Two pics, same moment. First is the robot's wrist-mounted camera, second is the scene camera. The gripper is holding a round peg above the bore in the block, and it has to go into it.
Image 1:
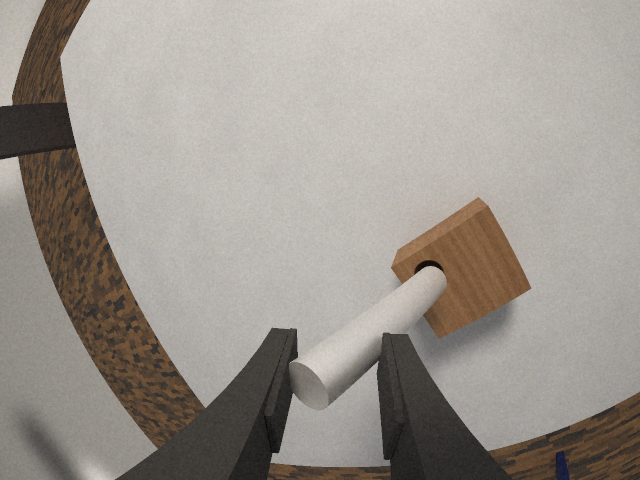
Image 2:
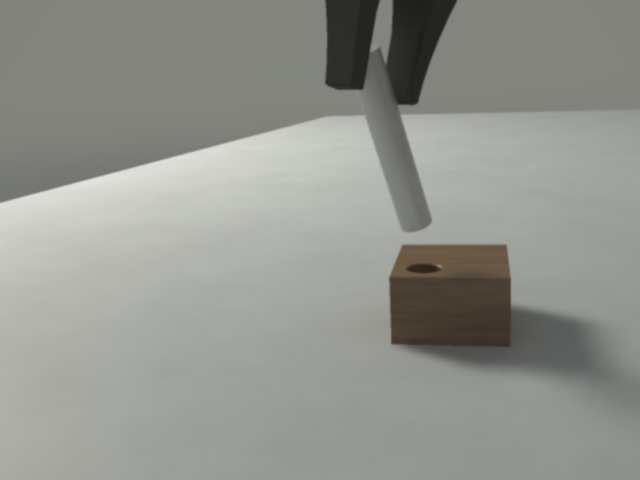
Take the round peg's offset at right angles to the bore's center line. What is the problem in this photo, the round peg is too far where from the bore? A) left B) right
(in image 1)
B
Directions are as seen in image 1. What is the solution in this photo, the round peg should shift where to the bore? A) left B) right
A
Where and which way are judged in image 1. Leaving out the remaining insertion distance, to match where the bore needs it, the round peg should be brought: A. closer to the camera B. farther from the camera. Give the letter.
B
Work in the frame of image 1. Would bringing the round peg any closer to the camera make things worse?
Yes
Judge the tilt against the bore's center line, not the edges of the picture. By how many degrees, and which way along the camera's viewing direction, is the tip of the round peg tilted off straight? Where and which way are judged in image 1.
2.8° away from the camera
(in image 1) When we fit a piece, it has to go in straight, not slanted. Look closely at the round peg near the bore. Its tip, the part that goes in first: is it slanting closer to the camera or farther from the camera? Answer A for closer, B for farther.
B
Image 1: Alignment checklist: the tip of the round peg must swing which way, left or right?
left
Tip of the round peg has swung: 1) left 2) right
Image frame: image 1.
2
